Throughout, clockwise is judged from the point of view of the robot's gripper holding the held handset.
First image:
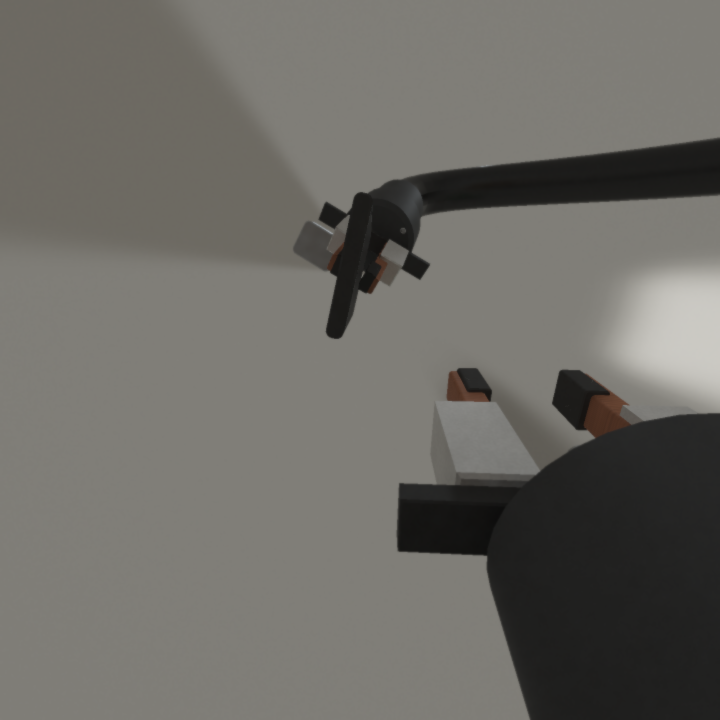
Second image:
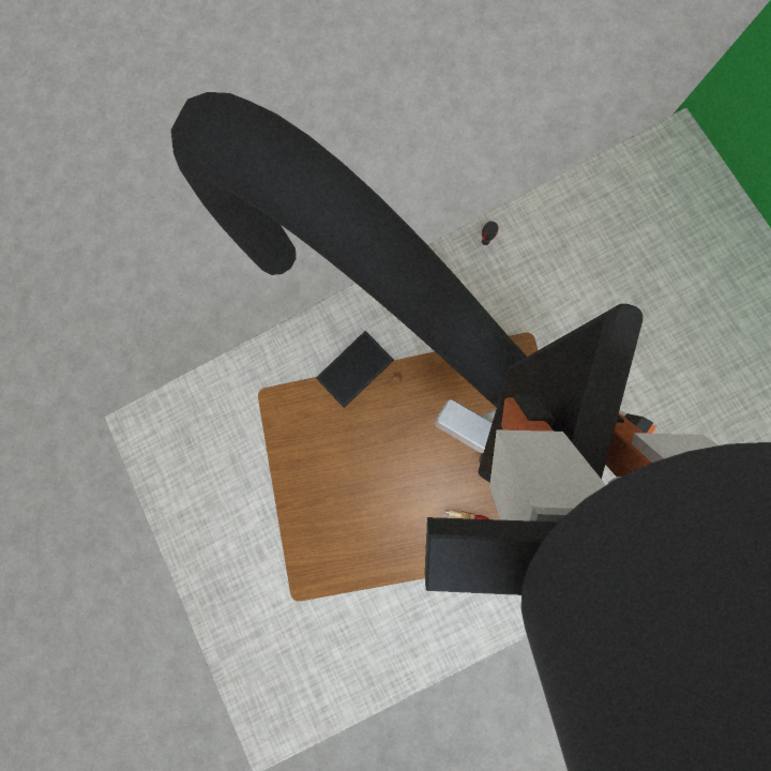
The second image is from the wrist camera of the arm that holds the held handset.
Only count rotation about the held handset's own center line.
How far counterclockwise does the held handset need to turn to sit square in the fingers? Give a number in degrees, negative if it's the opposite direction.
17
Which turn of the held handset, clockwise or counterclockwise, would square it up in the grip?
counterclockwise
